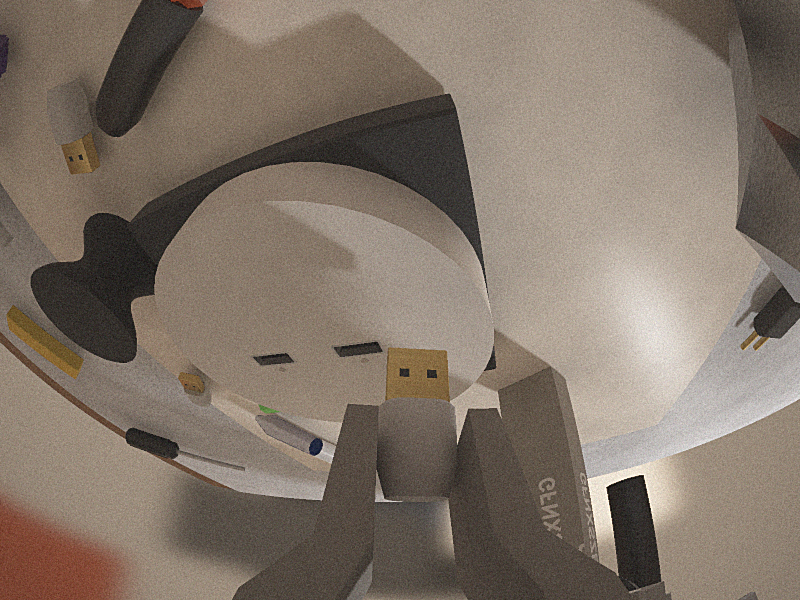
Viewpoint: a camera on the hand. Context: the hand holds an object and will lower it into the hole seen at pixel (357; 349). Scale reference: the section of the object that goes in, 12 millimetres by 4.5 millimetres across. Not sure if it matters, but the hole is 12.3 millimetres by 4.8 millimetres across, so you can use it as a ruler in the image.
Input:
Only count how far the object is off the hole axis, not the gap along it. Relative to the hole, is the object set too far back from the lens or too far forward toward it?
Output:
Too far forward toward the lens, 16 mm.
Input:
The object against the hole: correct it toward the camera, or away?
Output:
away
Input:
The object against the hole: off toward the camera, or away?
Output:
toward the camera
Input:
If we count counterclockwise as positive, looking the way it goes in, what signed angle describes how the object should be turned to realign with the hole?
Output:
20°
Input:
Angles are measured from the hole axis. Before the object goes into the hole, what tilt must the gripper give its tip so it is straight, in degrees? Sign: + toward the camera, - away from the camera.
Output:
-3°
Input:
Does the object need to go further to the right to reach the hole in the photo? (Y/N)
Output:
N
